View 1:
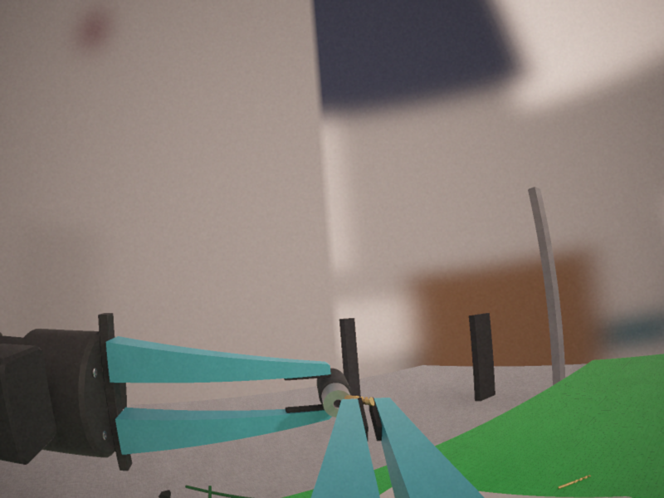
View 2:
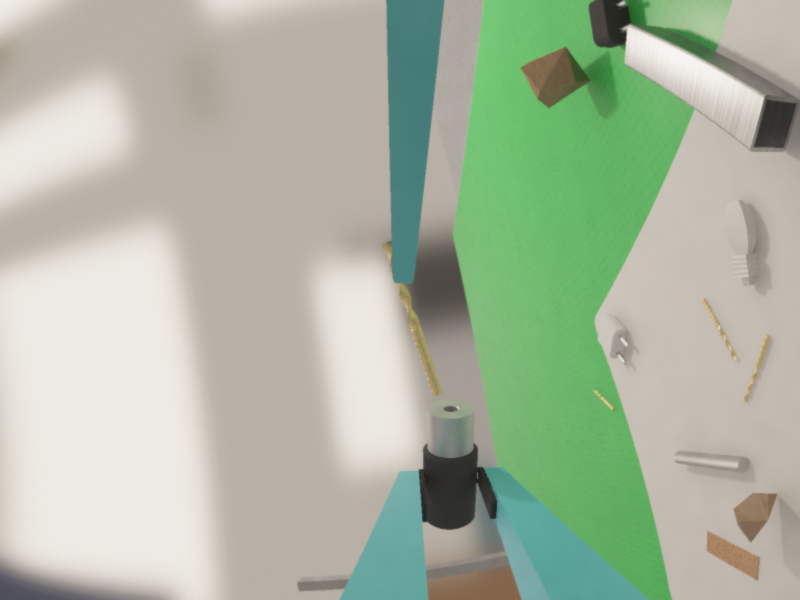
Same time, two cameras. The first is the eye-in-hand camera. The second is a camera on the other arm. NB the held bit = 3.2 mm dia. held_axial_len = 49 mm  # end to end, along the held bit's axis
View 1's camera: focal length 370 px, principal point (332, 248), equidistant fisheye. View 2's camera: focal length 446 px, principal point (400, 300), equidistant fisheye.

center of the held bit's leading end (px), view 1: (347, 398)
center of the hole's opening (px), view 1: (338, 403)
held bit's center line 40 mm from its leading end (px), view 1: (366, 400)
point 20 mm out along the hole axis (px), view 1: (342, 418)
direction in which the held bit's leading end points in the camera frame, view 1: [-0.13, 0.37, 0.92]
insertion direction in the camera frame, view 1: [-0.09, 0.08, 0.99]
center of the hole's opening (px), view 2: (450, 408)
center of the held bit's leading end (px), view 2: (437, 394)
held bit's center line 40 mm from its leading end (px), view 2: (396, 271)
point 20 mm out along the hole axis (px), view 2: (450, 345)
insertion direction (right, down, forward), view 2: [0.03, 0.99, 0.17]
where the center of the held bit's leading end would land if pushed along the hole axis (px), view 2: (438, 403)
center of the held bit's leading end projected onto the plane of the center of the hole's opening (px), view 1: (346, 396)
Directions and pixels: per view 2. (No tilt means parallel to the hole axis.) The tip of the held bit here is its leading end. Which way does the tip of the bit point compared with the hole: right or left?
Right
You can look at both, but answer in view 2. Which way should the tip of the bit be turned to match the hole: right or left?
Left
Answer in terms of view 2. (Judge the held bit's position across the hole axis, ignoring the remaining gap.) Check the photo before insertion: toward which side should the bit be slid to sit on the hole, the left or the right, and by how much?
The right, 4 mm
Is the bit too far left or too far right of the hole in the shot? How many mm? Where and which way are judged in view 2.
Left, 4 mm
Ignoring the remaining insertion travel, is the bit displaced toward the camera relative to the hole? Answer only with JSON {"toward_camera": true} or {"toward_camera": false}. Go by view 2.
{"toward_camera": false}
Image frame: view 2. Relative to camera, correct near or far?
Near
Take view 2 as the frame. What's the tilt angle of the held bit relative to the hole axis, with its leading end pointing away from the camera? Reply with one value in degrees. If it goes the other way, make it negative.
-2
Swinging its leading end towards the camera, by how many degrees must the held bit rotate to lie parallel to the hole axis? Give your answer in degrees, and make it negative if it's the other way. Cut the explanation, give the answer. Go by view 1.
15
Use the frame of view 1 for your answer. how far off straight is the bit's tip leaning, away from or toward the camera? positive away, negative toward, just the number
+15°
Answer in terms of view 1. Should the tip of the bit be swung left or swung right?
It should be swung right.
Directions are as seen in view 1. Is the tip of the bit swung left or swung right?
It's swung left.
